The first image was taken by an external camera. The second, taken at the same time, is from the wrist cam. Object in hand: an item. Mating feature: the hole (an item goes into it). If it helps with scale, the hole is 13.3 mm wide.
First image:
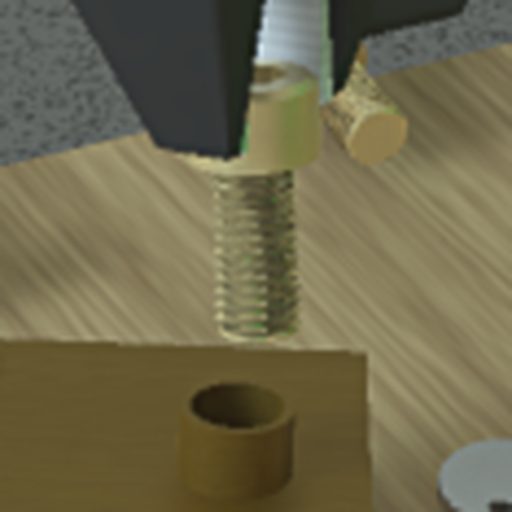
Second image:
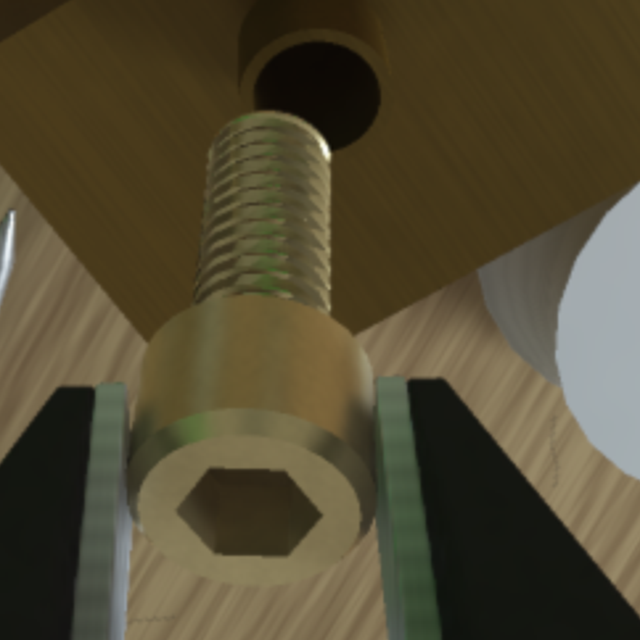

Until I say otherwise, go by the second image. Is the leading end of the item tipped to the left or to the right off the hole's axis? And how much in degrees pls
5° right
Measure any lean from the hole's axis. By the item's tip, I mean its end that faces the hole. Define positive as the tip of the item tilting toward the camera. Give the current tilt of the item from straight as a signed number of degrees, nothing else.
7
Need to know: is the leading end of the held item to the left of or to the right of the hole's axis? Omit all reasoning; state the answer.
Left
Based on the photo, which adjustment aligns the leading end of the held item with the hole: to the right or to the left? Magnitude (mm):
5.1 mm right
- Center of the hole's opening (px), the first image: (237, 405)
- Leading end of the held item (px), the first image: (259, 330)
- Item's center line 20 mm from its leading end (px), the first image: (254, 193)
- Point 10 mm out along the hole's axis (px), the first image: (240, 341)
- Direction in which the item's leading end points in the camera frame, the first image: [0.05, 0.93, 0.36]
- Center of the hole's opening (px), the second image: (316, 98)
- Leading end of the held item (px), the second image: (269, 155)
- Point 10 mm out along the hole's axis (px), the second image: (322, 155)
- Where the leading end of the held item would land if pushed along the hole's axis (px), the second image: (267, 100)
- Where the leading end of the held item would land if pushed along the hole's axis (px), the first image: (256, 391)
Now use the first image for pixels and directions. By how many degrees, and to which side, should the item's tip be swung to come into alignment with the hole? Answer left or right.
4 degrees, left
